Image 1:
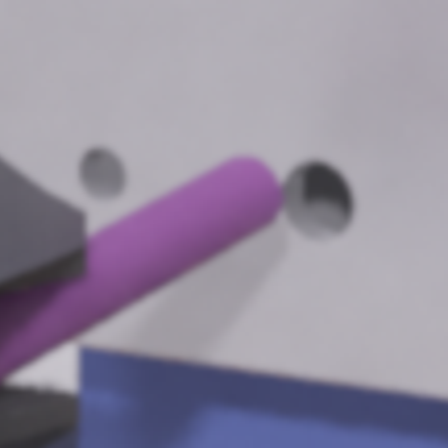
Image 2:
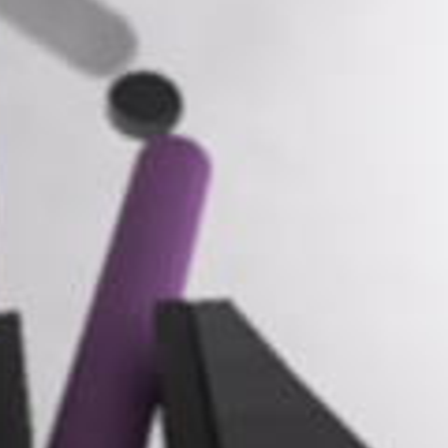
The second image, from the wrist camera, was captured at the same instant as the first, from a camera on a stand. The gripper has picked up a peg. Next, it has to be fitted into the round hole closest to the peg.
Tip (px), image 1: (249, 192)
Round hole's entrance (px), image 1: (317, 201)
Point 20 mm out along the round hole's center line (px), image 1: (193, 252)
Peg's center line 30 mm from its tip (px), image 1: (45, 307)
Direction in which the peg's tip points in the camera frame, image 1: [0.43, -0.33, 0.84]
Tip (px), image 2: (173, 168)
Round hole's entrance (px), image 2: (143, 105)
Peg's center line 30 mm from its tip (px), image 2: (116, 378)
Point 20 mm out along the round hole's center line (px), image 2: (128, 219)
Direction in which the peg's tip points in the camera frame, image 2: [0.27, -0.51, 0.82]
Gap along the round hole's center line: 1.14 cm
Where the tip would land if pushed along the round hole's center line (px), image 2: (179, 106)
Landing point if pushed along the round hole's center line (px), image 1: (318, 165)

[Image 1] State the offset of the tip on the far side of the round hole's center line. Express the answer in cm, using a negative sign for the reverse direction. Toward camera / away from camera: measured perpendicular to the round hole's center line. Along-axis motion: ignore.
-0.14

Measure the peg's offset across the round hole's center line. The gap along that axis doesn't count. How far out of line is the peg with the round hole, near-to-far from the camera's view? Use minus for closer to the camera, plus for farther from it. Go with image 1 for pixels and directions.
-1.4 mm

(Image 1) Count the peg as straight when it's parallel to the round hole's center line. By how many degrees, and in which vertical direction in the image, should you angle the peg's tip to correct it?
5° down

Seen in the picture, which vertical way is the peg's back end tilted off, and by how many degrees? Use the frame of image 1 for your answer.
Down, 5°

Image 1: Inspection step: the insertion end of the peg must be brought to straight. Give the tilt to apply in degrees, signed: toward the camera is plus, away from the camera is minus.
-2°

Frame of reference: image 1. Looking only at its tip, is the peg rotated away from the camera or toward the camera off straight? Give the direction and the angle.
Toward the camera, 2°

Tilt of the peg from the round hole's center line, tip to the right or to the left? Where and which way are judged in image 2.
Right

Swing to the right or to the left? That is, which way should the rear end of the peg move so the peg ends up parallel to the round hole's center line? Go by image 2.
Right
